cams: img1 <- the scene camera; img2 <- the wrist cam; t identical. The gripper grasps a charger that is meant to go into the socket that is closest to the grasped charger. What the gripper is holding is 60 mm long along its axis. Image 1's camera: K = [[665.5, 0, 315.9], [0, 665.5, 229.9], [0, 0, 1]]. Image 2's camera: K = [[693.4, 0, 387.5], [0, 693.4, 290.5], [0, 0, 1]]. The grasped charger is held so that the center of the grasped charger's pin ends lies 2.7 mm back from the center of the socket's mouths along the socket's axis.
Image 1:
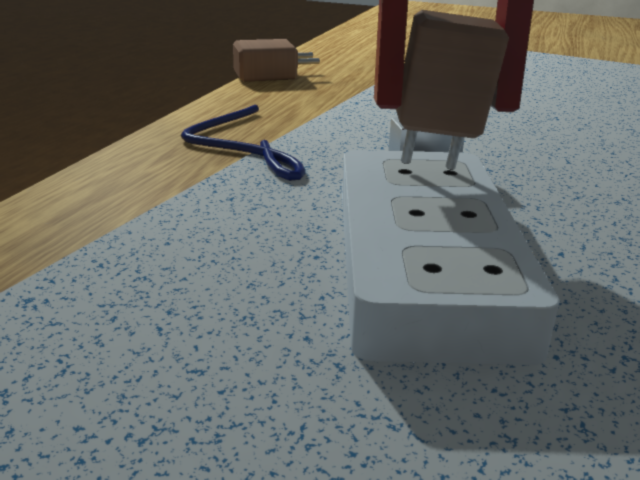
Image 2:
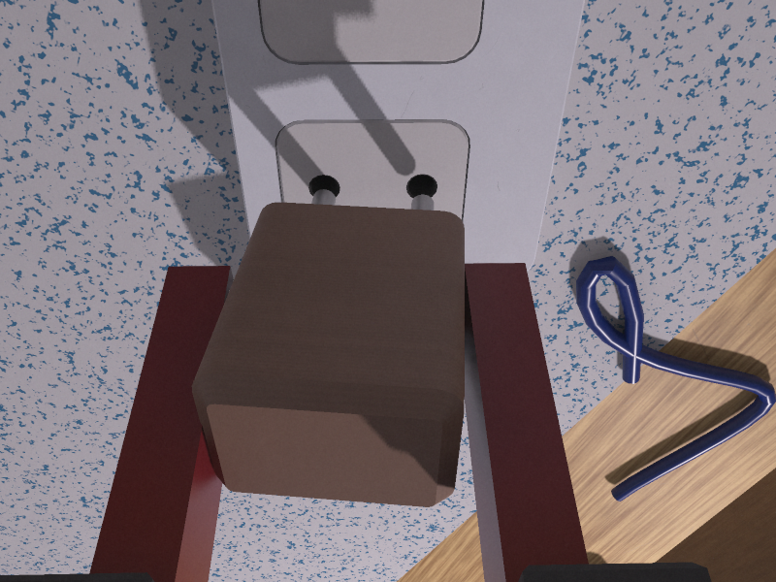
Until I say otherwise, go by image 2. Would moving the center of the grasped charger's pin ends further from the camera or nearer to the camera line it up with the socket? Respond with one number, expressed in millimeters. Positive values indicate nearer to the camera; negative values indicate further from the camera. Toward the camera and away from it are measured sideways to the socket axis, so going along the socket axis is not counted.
1.1
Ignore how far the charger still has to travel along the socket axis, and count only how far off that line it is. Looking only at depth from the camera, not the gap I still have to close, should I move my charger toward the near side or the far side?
Toward the near side.
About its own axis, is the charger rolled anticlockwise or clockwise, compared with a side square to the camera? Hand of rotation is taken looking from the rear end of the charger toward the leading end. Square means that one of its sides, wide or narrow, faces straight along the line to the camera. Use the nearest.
anticlockwise
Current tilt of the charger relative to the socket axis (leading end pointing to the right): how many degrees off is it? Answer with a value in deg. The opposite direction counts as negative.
6.2
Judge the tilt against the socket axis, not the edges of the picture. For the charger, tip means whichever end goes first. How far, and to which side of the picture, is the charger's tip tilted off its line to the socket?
6.2° to the right
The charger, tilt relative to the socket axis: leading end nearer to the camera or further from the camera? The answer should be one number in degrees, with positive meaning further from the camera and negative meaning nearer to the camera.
1.5
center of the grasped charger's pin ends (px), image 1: [427, 165]
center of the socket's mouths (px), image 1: [427, 172]
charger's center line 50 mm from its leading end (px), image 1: [455, 45]
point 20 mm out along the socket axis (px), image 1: [432, 126]
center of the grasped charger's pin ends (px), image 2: [373, 200]
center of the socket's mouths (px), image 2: [373, 187]
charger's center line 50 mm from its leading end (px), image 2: [337, 398]
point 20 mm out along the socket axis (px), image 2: [374, 252]
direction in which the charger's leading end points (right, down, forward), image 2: [0.08, -0.65, 0.76]
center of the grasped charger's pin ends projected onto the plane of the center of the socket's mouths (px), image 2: [373, 192]
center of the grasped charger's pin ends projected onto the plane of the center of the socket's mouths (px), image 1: [427, 171]
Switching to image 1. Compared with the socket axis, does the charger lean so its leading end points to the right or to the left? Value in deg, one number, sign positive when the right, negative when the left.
-6.3
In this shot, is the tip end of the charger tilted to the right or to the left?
It's tilted to the left.
